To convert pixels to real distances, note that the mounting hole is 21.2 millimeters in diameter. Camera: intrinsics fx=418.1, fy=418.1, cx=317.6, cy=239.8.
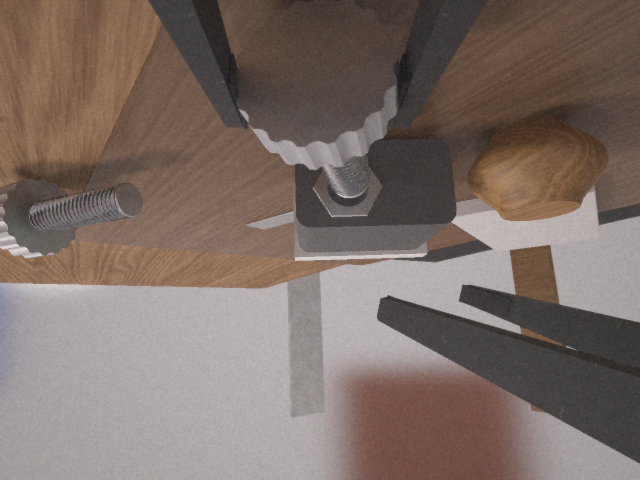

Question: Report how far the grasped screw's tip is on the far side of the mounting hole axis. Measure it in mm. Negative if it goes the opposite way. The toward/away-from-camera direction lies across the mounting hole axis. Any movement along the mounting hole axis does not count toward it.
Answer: -0.3
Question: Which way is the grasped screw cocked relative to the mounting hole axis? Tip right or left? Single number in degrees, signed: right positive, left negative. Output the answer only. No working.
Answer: 13
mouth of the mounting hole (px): (347, 186)
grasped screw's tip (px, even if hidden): (350, 179)
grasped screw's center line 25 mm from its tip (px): (343, 158)
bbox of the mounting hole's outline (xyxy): [327, 167, 368, 206]
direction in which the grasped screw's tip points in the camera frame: [0.20, 0.22, 0.95]
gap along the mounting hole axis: 10.6 mm
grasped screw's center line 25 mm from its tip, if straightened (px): (356, 158)
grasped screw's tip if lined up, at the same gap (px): (350, 178)
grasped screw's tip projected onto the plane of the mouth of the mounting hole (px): (348, 187)
